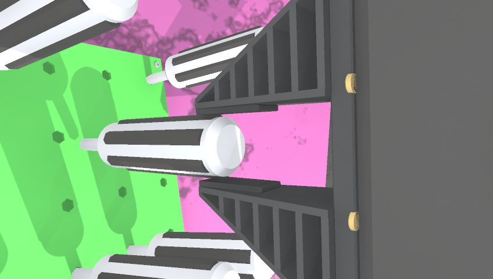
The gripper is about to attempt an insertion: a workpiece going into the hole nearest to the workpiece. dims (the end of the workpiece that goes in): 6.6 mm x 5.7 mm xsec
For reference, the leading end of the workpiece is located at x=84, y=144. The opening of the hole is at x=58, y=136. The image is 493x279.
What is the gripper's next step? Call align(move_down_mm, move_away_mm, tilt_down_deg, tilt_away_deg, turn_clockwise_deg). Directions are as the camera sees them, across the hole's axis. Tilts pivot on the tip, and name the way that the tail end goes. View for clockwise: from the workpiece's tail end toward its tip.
align(-6.8, -9.1, -5, 9, -1)
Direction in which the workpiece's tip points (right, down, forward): [-0.80, 0.00, 0.60]
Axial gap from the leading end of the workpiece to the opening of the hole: 6.3 mm
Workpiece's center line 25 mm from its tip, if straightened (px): x=115, y=138
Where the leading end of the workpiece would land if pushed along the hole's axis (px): x=77, y=145
